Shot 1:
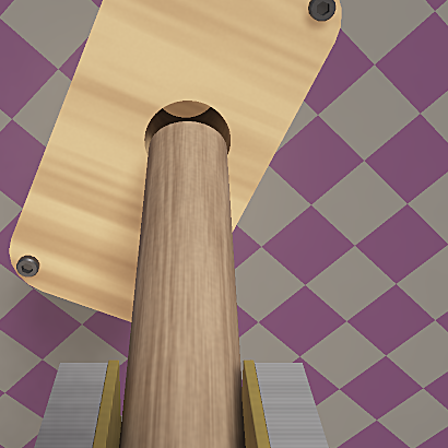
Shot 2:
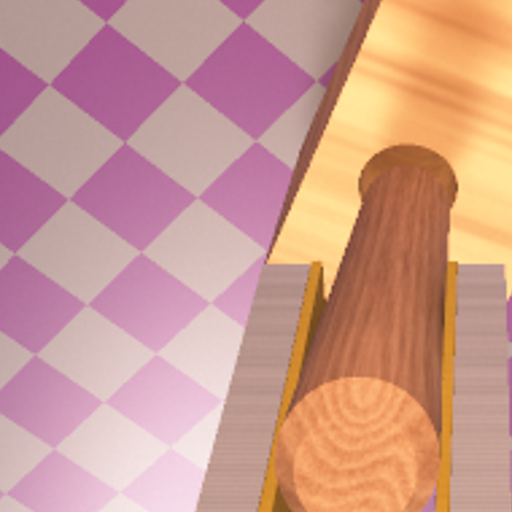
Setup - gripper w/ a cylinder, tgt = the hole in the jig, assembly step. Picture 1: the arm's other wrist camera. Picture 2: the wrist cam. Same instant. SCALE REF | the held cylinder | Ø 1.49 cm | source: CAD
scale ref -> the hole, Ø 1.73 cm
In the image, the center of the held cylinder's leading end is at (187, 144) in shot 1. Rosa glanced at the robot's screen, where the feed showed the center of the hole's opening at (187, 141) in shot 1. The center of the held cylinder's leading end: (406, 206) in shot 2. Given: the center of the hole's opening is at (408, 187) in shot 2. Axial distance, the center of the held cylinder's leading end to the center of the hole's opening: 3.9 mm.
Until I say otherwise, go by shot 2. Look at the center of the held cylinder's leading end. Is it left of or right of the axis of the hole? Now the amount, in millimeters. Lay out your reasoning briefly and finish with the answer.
Leading end at (406, 206), hole at (408, 187)
Gap along the axis ≈ 3.9 mm
Pushed straight in, it lands at (408, 193)
Its miss has a component of 0.9 px right
Scale that way ≈ 5.76 px/mm
Offset = 0.9 / 5.76 = 0.2 mm
Final answer: Right, 0.2 mm
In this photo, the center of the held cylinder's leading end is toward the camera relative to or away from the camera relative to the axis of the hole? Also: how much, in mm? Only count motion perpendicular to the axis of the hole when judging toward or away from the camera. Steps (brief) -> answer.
Shot 2: leading end at (406, 206), hole at (408, 187)
Shot 1: leading end at (187, 144), hole at (187, 141)
Let g be the gap along the axis, d the offset away from shot 2's camera, and s the offset to the right in shot 2
s ≈ 0.2 mm
In shot 2 it looks 3.1 mm out along the axis: 0.56 g + 0.83 d = 3.1
In shot 1 it looks 0.5 mm out along the axis: 0.39 g - 0.91 d - 0.15 s = 0.5
Solving: g = 3.9 mm, d = 1.1 mm
Final answer: Away, 1.1 mm
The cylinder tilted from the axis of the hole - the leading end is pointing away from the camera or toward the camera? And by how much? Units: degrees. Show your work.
If it were straight, the cylinder would be seen about 35° from end-on
It's seen about 16° from end-on
Its tail end leans 35 - 16 = 19° toward the camera, so its leading end points away from the camera
Final answer: Away, 19 degrees
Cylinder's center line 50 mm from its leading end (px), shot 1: (182, 425)
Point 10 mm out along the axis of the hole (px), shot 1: (188, 162)
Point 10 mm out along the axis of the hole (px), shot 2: (403, 222)
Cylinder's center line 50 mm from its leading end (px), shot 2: (384, 321)
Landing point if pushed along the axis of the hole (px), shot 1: (187, 136)
